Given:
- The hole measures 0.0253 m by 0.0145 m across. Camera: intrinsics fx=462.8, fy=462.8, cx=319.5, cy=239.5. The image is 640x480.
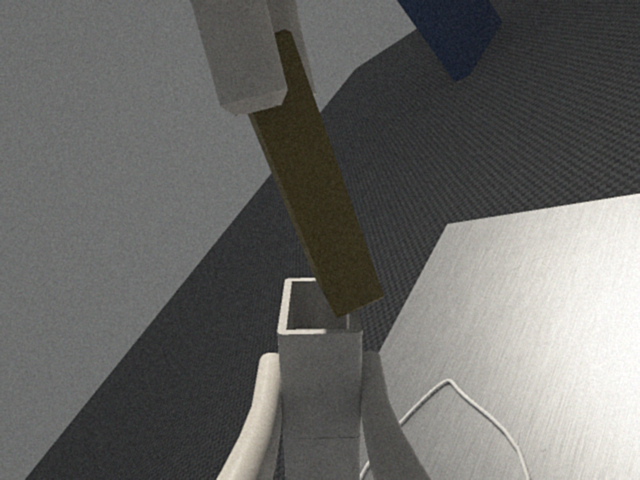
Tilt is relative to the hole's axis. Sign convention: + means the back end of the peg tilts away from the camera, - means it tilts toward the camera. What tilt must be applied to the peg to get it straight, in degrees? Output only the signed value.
+3.6
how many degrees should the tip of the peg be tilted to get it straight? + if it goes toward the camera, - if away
+3.6°
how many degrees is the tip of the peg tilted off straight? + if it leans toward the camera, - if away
-3.6°
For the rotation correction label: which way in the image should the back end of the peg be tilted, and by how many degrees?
Right, 18.9°
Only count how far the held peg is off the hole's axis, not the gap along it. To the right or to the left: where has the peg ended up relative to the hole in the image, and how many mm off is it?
To the right, 7 mm
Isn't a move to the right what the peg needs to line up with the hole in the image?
No
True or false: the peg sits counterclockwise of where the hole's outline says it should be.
True.
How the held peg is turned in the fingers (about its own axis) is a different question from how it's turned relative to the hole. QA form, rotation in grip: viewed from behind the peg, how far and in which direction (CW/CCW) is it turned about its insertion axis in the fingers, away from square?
19.3° CCW
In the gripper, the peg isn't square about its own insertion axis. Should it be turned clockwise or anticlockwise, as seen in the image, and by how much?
clockwise, 19.3°
